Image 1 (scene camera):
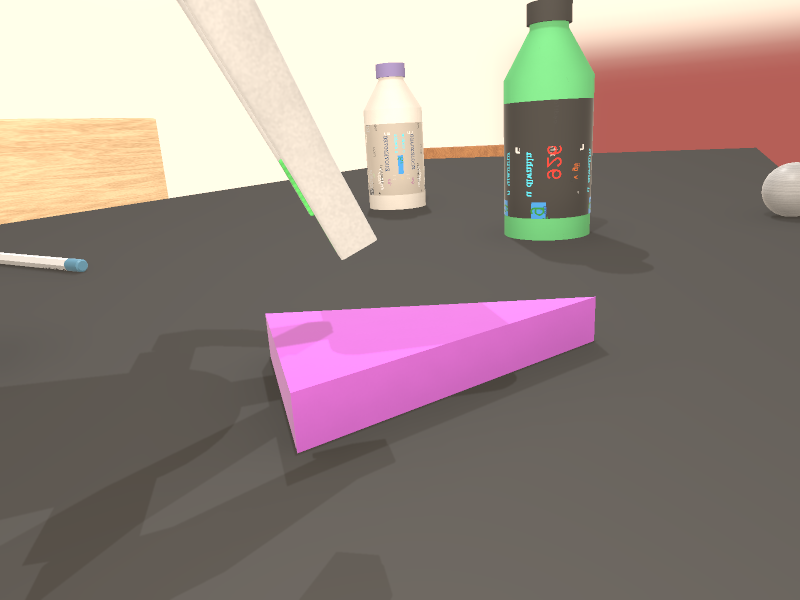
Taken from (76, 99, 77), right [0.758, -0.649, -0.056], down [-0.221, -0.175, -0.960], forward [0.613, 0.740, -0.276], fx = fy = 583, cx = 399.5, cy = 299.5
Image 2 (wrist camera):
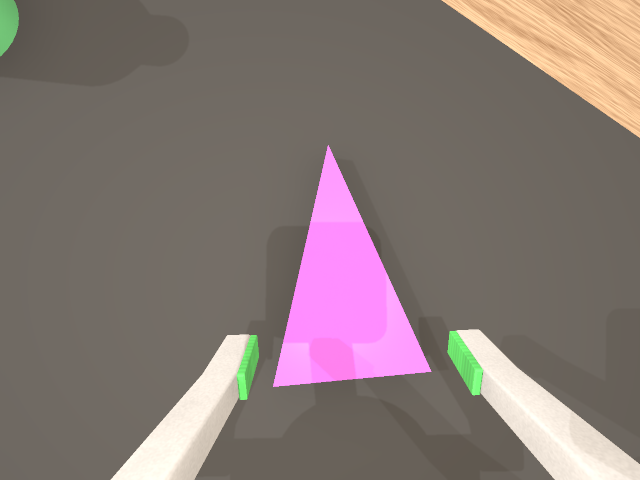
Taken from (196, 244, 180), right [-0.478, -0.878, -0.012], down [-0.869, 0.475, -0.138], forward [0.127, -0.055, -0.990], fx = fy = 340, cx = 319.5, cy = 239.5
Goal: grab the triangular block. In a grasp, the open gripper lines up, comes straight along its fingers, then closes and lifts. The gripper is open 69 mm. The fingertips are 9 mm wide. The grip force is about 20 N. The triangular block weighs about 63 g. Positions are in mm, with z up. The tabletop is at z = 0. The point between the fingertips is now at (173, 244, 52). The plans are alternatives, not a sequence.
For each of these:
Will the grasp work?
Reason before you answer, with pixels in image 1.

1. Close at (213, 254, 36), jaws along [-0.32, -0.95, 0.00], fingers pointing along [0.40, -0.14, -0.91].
Open fingertips: (382, 236) and (459, 267)
Their height above the table: 36 mm
Way in: clear.
Between the pads: nothing. They close 19 mm short of it.
Answer: No

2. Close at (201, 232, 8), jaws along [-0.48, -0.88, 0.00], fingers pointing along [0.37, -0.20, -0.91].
Open fingertips: (413, 317) and (470, 388)
Their height above the table: 8 mm
Way in: clear.
The fingers overlap it by 12 mm from their tips.
Width at the pads: 44 mm
Once gripped, the pads press on it about 20° from head-on.
Weight: about 63 g
Center of mass: (395, 352)
The pads can hold that.
Answer: Yes

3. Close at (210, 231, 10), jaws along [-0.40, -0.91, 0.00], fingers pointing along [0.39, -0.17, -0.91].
Open fingertips: (425, 308) and (505, 371)
Their height above the table: 10 mm
Way in: clear.
The fingers overlap it by 10 mm from their tips.
Width at the pads: 37 mm
Once gripped, the pads press on it about 20° from head-on.
Weight: about 63 g
Center of mass: (395, 352)
The pads can hold that.
Answer: Yes

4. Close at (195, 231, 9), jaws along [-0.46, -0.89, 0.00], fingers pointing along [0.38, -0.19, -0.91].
Open fingertips: (401, 319) and (461, 393)
Their height above the table: 9 mm
Way in: clear.
The fingers overlap it by 11 mm from their tips.
Width at the pads: 47 mm
Once gripped, the pads press on it about 20° from head-on.
Weight: about 63 g
Center of mass: (395, 352)
The pads can hold that.
Answer: Yes

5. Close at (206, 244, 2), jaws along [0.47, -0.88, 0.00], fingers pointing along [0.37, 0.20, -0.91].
Open fingertips: (339, 342) and (522, 359)
Their height above the table: 2 mm
Way in: a finger hits the triangular block at (295, 313).
Answer: No

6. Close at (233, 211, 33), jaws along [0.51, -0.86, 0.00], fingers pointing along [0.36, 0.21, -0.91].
Open fingertips: (447, 262) and (664, 266)
Their height above the table: 33 mm
Way in: clear.
Between the pads: nothing. They close 15 mm short of it.
Answer: No

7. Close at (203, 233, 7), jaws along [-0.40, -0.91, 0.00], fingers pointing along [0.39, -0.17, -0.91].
Open fingertips: (409, 317) and (483, 384)
Their height above the table: 7 mm
Way in: clear.
The fingers overlap it by 13 mm from their tips.
Width at the pads: 43 mm
Once gripped, the pads press on it about 20° from head-on.
Weight: about 63 g
Center of mass: (395, 352)
The pads can hold that.
Answer: Yes

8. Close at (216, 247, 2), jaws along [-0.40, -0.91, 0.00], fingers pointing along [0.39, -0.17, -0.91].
Open fingertips: (410, 315) and (476, 374)
Their height above the table: 2 mm
Way in: a finger hits the triangular block at (447, 344).
Answer: No
